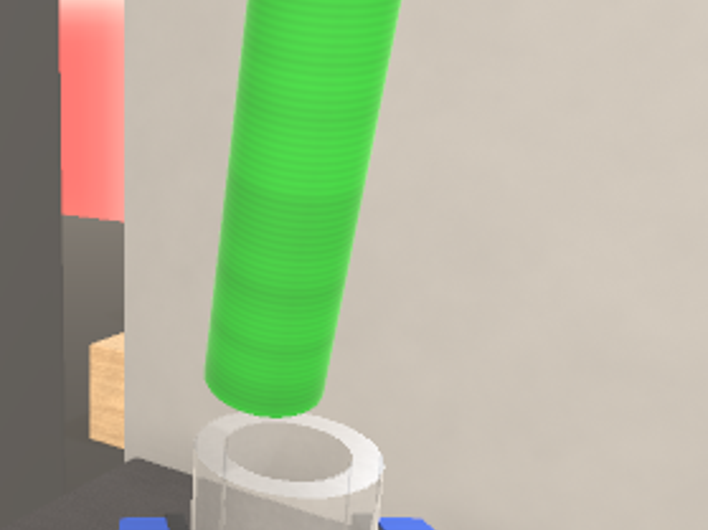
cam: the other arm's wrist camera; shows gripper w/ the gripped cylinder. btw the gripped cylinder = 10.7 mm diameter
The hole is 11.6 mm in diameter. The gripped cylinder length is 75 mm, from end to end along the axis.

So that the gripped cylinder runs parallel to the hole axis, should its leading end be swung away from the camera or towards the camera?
towards
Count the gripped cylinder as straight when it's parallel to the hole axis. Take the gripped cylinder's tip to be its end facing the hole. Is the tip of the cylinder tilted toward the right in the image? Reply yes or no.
no
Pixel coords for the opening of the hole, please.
[287, 450]
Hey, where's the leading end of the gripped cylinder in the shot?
[263, 378]
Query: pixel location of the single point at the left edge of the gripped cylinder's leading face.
[204, 369]
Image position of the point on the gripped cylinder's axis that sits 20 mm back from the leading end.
[294, 178]
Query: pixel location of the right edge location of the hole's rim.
[352, 457]
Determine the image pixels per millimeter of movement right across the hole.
11.1
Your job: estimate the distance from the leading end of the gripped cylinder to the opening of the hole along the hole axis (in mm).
7.6
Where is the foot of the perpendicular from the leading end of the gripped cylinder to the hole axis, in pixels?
[292, 374]
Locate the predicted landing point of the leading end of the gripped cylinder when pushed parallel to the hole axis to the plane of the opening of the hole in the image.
[259, 455]
